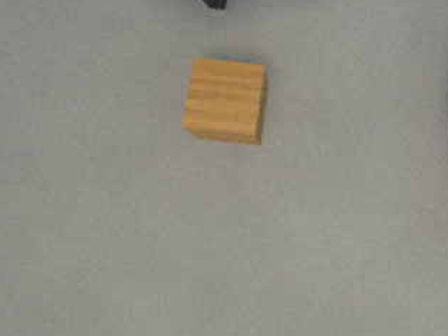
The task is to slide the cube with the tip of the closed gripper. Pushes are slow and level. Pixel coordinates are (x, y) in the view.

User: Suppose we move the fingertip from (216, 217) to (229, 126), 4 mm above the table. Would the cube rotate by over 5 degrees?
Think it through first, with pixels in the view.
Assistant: In the view, it goes mostly up.
The center of mass is at (229, 104). Projected to the push's height, it's at (232, 109).
The push's line passes through the center of mass.
Pushing up, through the center of mass, slides it with almost no turn.
Answer: No.
